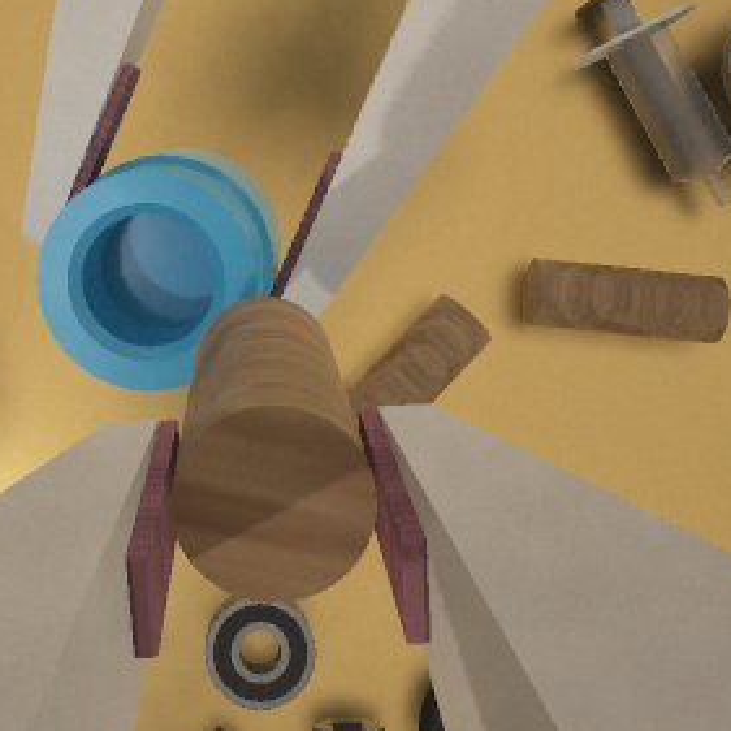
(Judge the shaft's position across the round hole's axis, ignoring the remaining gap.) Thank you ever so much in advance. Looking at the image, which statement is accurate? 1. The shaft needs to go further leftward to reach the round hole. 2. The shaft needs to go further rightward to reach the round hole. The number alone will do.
1
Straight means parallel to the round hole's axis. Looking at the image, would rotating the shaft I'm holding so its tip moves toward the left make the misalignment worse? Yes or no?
Yes
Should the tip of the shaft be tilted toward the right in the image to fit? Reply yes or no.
yes
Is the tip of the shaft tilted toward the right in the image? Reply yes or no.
no
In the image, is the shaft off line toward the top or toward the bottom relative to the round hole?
Toward the bottom
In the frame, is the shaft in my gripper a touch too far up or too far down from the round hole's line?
down
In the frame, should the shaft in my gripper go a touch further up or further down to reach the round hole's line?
up
